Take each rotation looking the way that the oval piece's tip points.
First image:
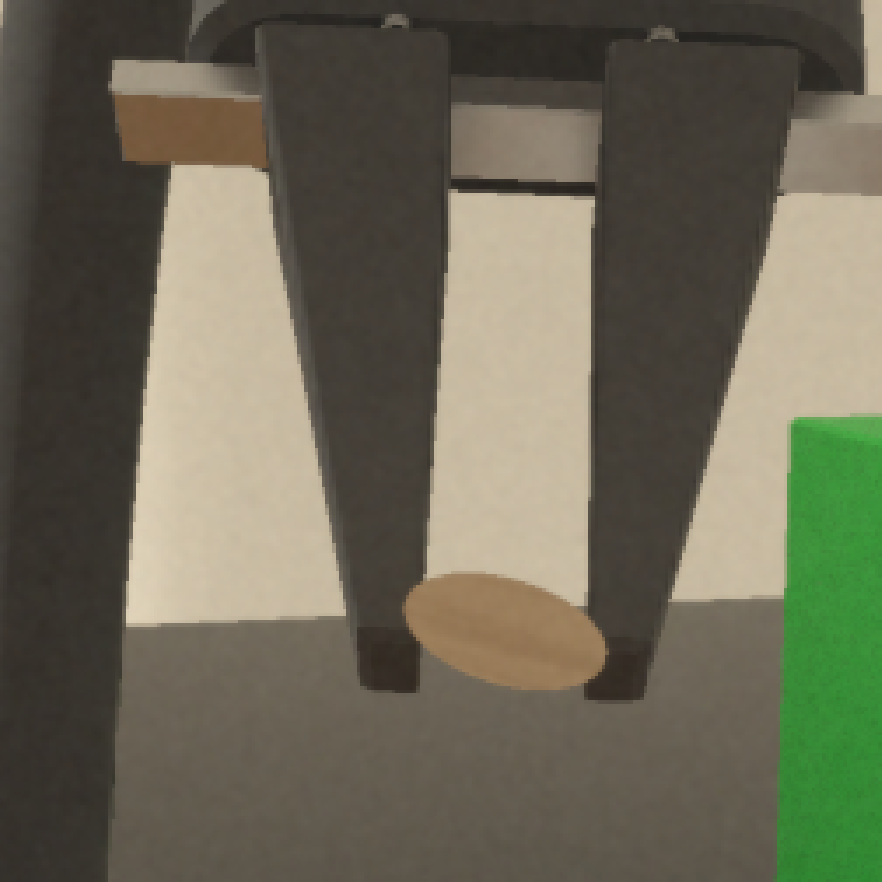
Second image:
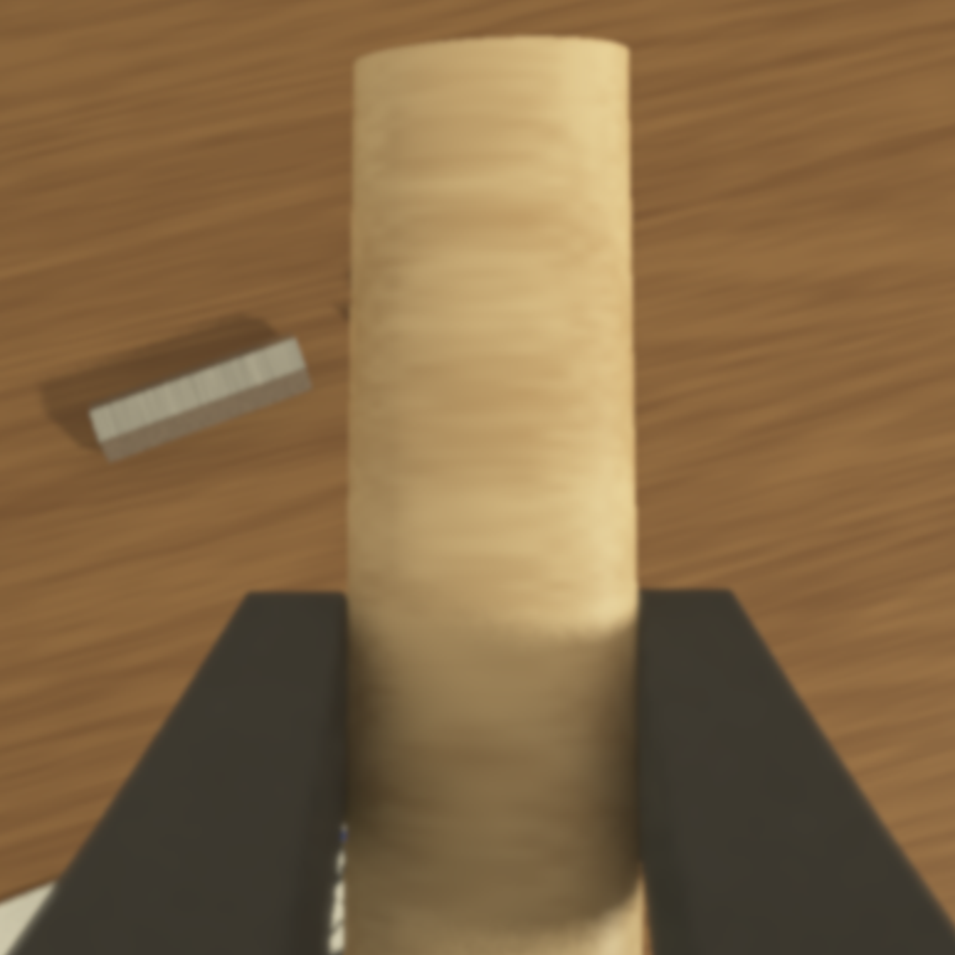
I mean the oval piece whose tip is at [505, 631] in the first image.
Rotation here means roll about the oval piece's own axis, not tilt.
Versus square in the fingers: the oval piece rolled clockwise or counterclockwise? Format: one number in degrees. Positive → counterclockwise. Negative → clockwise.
14

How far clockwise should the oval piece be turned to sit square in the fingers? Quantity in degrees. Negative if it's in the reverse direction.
14
